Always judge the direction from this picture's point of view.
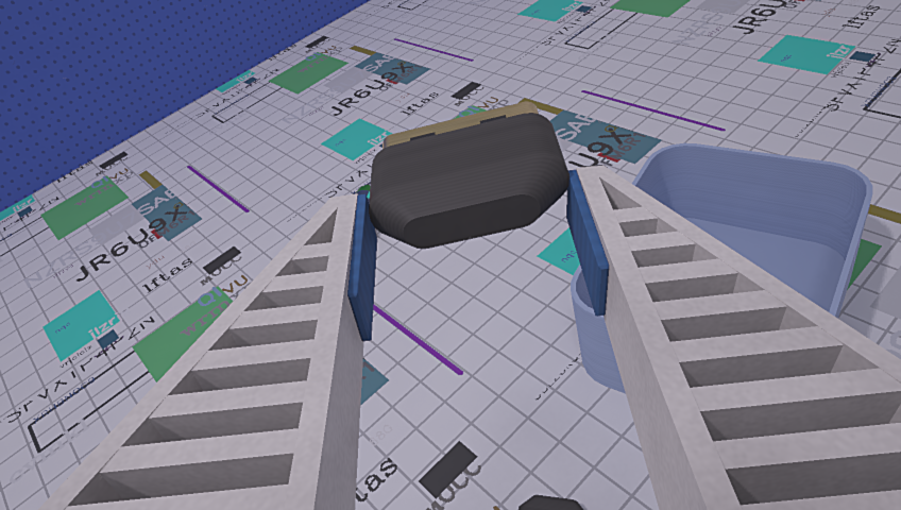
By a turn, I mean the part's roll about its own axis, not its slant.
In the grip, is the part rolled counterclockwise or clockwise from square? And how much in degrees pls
counterclockwise, 7 deg
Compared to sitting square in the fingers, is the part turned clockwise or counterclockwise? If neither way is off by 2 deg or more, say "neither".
counterclockwise
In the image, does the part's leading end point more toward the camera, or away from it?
away
